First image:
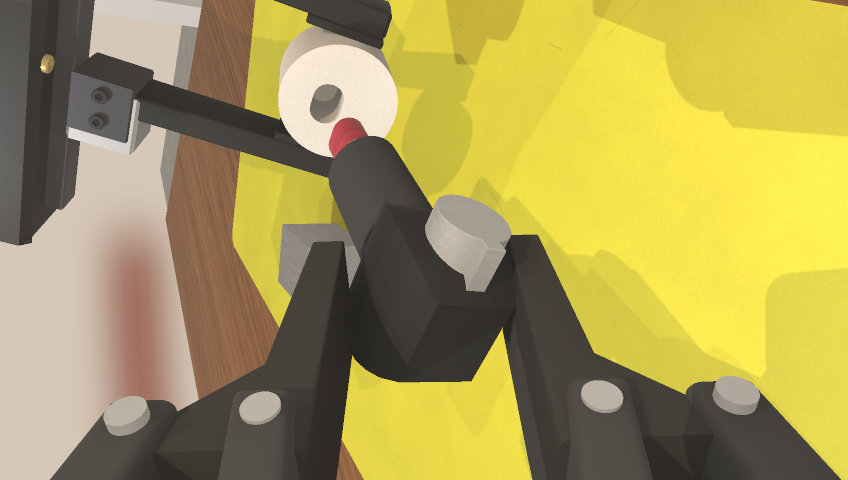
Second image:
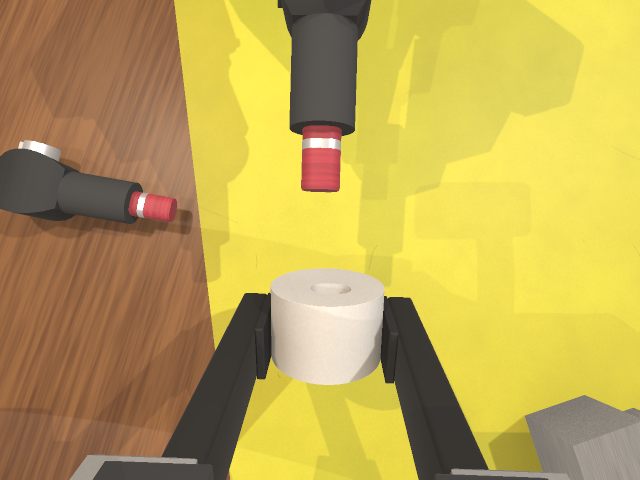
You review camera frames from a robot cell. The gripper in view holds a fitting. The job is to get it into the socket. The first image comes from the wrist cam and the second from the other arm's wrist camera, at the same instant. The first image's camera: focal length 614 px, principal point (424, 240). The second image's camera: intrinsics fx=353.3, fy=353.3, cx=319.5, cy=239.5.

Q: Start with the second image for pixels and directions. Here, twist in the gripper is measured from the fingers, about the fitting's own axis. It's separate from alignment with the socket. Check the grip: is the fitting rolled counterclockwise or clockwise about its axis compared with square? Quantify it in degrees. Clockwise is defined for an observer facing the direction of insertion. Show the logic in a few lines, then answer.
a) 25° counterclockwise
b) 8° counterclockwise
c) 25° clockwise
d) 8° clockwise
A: Across its tip, its midline runs from (302, 190) to (338, 191)
Square in the fingers, that would run from (303, 189) to (336, 191)
So it's rolled about 25° clockwise
So: c
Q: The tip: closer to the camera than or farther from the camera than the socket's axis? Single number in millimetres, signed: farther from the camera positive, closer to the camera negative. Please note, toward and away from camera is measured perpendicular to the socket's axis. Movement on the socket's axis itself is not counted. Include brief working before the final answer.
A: The second image: tip at (320, 190), socket at (330, 288)
The first image: tip at (345, 136), socket at (326, 104)
Let g be the gap along the axis, d the offset away from the second image's camera, and s the offset to the right in the second image
s ≈ -3.6 mm
In the second image it looks 26.9 mm out along the axis: 0.94 g + 0.34 d + 0.01 s = 26.9
In the first image it looks 3.6 mm across the axis (right is positive): 0.93 d - 0.37 s = 3.6
Solving: g = 27.8 mm, d = 2.4 mm
So: 2.4
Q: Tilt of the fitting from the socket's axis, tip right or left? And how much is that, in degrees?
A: 0°
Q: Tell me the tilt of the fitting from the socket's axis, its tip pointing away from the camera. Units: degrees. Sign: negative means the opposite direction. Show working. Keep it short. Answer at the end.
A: If it were straight, the fitting would be seen about 86° from end-on
It's seen about 97° from end-on
Its tail end leans 97 - 86 = 11° farther from the camera, so its tip points closer to the camera
So: -11
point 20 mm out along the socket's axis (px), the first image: (330, 133)
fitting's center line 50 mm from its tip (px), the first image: (412, 264)
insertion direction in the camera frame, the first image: [-0.17, -0.56, 0.81]
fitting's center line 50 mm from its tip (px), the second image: (325, 8)
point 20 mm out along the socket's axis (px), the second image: (332, 219)
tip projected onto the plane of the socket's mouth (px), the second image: (318, 285)
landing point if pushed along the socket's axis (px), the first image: (338, 94)
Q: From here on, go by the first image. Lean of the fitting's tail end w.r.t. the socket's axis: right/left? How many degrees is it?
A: right, 10°
